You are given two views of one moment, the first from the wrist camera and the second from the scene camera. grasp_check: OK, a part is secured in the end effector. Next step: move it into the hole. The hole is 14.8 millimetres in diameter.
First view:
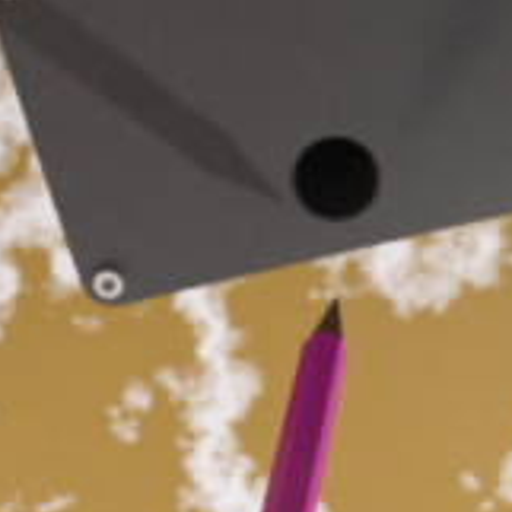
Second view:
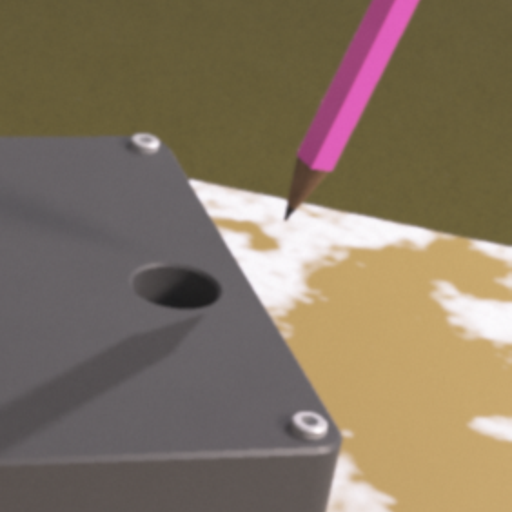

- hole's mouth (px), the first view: (336, 178)
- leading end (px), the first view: (336, 299)
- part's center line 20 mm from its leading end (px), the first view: (319, 375)
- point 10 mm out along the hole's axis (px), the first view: (339, 196)
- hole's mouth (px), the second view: (175, 285)
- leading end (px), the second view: (285, 219)
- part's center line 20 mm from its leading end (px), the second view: (332, 125)
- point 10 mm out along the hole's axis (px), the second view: (183, 234)
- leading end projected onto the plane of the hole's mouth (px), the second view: (270, 297)
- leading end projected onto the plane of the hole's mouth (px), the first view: (332, 265)
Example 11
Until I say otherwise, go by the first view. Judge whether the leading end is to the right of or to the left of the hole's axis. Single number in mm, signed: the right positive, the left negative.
-2.8
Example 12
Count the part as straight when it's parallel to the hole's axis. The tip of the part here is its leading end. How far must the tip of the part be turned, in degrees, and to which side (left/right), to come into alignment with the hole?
11 degrees, left
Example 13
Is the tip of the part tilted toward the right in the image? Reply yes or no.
yes
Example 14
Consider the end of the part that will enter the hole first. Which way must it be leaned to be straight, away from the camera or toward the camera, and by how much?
Away from the camera, 10°
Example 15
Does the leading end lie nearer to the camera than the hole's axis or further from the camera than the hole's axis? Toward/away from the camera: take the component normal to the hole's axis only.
further
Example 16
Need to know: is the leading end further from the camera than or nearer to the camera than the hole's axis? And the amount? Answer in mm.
15.9 mm further
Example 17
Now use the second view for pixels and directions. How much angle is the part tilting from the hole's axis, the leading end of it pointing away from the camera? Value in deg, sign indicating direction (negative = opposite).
8
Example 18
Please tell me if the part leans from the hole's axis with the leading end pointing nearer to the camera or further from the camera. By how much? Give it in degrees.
8° further
